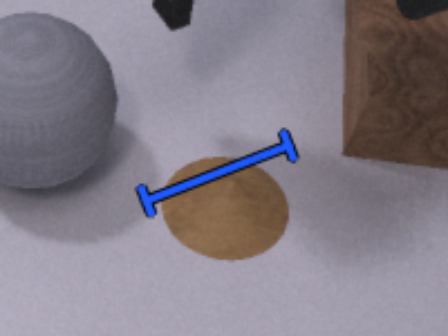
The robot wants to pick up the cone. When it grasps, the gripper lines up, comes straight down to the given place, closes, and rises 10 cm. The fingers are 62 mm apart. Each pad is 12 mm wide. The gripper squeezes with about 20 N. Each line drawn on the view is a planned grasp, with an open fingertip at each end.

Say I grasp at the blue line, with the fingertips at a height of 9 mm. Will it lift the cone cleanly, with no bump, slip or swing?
No.
